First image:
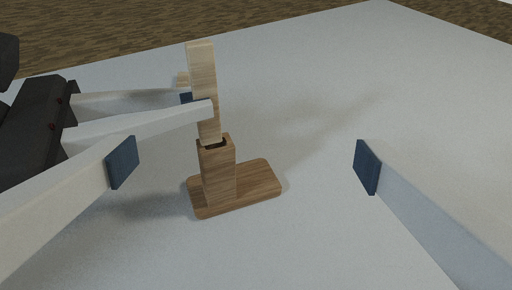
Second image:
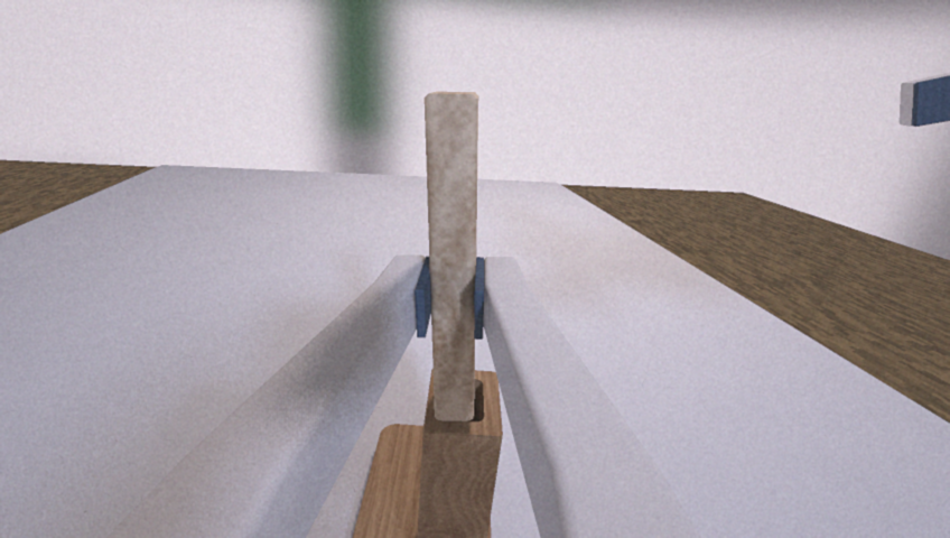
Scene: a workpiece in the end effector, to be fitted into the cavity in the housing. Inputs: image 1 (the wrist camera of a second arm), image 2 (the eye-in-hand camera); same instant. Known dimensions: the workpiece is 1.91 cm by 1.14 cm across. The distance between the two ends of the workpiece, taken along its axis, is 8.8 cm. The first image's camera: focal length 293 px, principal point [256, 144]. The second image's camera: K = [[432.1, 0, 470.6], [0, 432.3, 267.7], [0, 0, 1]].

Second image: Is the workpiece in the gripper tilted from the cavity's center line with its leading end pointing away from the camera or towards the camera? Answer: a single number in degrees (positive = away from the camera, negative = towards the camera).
0
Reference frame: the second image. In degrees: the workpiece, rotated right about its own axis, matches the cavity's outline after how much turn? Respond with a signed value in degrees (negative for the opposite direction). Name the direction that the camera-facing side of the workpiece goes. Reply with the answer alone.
1
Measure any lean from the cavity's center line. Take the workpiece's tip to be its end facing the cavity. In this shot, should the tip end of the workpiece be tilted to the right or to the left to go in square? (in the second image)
It should be tilted to the left.
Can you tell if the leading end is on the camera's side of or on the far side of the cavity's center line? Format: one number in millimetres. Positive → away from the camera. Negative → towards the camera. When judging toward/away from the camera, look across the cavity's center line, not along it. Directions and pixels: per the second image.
-3.1
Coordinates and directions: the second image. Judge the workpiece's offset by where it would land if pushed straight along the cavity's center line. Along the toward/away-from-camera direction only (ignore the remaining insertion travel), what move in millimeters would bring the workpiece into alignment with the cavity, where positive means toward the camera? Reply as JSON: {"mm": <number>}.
{"mm": -3.1}
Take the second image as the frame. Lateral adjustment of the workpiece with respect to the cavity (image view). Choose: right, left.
Right
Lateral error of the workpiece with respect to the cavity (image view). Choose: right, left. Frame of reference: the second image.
Left
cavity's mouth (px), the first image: [215, 143]
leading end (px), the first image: [211, 140]
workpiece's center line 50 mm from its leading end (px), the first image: [204, 90]
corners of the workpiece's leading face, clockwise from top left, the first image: [200, 139], [219, 135], [221, 141], [202, 146]
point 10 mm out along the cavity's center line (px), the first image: [214, 134]
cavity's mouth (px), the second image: [464, 398]
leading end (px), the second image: [455, 400]
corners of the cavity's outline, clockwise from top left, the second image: [446, 376], [483, 379], [484, 422], [442, 419]
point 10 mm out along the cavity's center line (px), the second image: [466, 372]
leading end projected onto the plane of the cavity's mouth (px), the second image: [455, 404]
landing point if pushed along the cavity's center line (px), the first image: [211, 142]
